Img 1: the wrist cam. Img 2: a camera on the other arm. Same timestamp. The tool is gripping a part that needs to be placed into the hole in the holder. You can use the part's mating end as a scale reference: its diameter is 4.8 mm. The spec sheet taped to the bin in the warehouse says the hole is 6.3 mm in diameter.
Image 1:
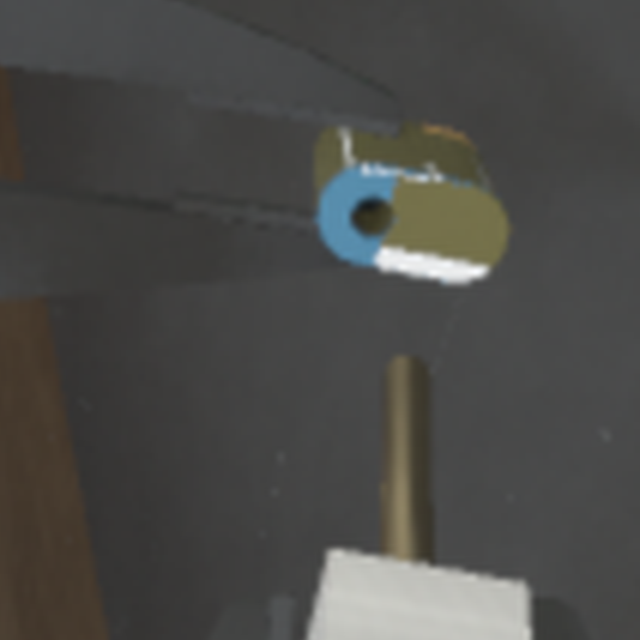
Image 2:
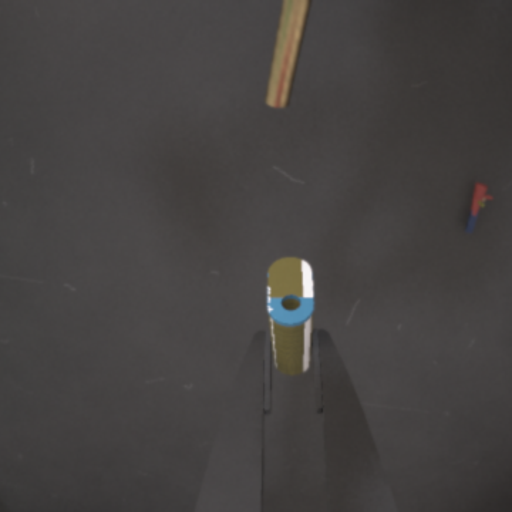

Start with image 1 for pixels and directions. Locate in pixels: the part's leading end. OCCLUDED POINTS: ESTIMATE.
[407, 375]

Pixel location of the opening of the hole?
[372, 217]

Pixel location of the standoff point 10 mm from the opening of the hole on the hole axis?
[376, 237]

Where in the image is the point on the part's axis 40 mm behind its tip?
[406, 620]

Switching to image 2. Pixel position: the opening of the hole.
[291, 302]

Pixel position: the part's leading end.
[277, 101]

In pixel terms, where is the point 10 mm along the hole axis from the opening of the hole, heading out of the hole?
[290, 282]

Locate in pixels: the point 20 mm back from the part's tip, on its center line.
[295, 7]

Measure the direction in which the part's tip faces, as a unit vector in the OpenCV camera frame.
[-0.17, 0.49, 0.86]

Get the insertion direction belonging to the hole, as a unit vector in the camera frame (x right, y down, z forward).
[0.03, 0.52, 0.86]

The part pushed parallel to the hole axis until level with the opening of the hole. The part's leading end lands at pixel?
[285, 302]

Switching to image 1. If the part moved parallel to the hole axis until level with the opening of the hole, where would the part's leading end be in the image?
[374, 206]

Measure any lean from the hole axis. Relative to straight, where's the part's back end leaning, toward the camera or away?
It's leaning away from the camera.

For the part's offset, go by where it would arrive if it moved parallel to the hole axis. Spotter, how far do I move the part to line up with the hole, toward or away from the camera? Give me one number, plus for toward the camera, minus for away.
-1.6 mm

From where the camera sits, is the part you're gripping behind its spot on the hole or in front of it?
In front

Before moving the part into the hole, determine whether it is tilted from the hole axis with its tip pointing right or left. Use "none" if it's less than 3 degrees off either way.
right

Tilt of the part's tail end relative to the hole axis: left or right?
left

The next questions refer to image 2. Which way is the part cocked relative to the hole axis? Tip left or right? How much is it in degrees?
left, 11 degrees

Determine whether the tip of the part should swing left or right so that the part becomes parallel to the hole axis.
right
